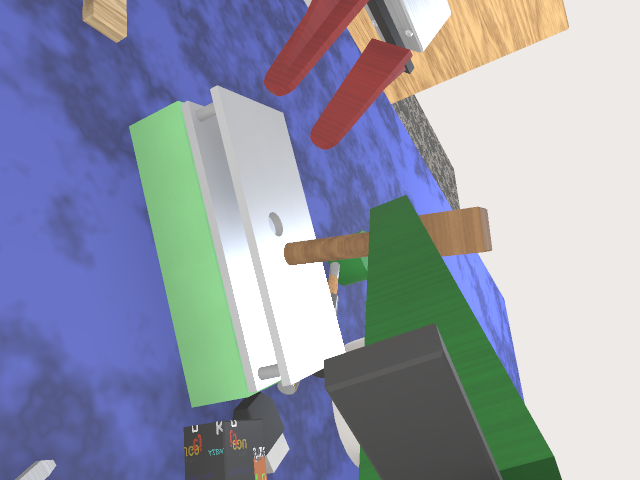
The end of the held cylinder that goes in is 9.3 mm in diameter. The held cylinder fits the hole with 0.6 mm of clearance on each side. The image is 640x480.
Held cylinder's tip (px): (289, 254)
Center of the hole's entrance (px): (275, 224)
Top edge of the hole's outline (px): (271, 212)
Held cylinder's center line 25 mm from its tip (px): (344, 247)
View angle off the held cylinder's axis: 59.6°
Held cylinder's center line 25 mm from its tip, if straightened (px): (343, 237)
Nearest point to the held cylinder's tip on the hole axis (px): (280, 222)
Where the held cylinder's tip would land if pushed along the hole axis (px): (284, 255)
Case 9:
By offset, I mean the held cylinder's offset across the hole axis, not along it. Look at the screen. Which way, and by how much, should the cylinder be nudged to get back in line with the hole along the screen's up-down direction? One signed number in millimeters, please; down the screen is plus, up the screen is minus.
-13.5 mm
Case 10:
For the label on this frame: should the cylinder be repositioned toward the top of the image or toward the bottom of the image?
Top
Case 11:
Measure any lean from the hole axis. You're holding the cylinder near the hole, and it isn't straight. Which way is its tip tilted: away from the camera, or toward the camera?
away
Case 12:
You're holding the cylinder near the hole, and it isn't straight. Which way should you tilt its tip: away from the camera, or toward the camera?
toward
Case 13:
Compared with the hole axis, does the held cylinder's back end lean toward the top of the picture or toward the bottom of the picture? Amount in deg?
9.0° down
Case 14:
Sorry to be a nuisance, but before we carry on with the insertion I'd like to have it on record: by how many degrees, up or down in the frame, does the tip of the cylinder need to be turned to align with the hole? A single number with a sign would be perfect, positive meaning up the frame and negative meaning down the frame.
-9.0°
